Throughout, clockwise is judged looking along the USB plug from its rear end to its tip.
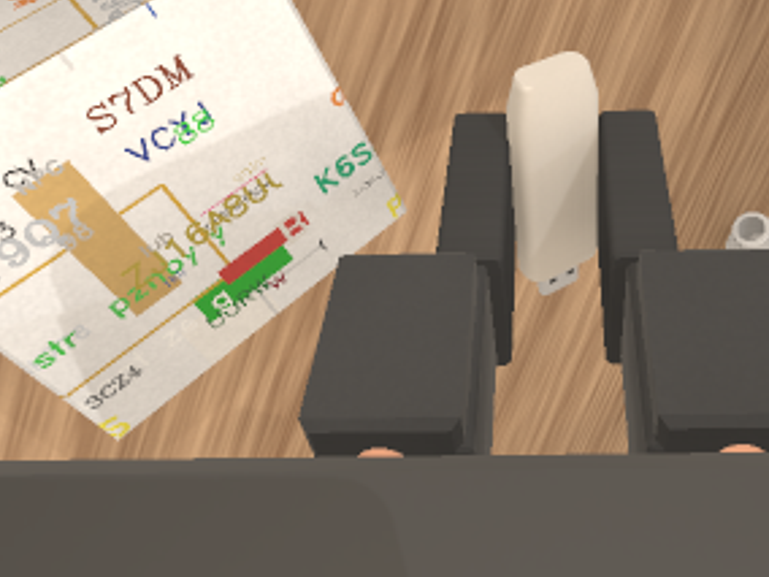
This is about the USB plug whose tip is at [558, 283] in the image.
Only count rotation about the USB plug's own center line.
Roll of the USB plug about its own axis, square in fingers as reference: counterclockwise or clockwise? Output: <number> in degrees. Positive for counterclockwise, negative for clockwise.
31
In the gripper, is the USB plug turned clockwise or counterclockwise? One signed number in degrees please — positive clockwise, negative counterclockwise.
-31
